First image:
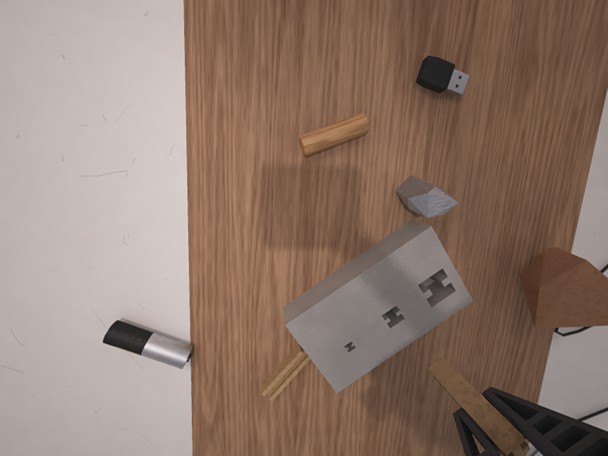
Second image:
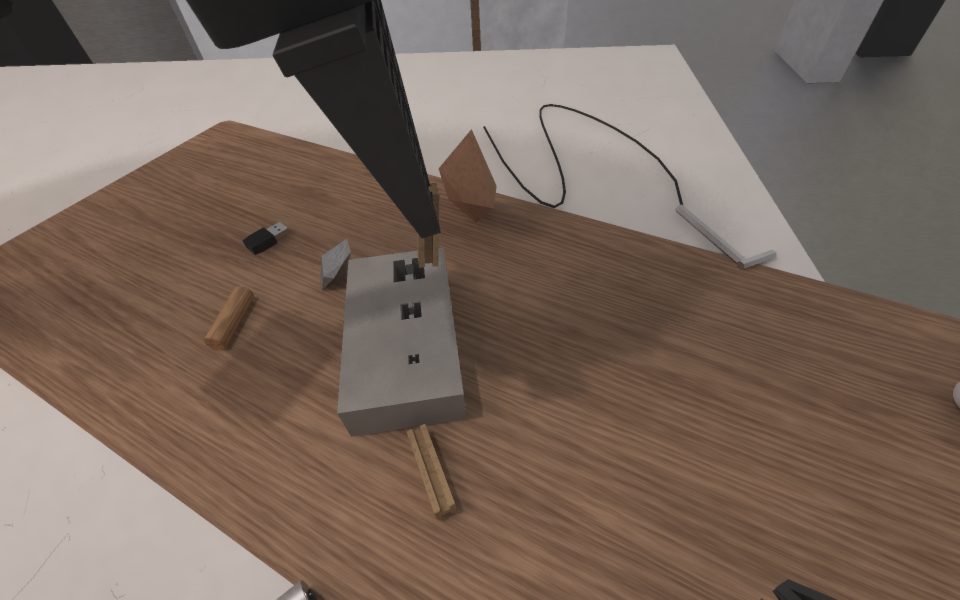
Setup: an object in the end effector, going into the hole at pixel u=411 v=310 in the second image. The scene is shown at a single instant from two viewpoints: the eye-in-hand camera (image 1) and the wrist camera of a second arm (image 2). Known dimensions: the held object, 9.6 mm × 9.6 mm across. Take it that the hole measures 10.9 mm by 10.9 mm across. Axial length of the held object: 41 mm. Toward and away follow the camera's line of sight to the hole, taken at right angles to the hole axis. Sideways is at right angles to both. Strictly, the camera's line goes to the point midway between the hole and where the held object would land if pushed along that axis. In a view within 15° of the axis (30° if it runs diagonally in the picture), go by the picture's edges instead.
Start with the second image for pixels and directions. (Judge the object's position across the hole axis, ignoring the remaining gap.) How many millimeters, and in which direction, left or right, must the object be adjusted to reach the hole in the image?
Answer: 14.1 mm, left

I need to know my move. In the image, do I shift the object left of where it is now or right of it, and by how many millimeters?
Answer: Left of it, 14.1 mm

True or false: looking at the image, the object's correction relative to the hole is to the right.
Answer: False

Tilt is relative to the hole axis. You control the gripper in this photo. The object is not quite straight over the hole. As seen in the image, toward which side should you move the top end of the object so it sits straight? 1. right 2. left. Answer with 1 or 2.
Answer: 2
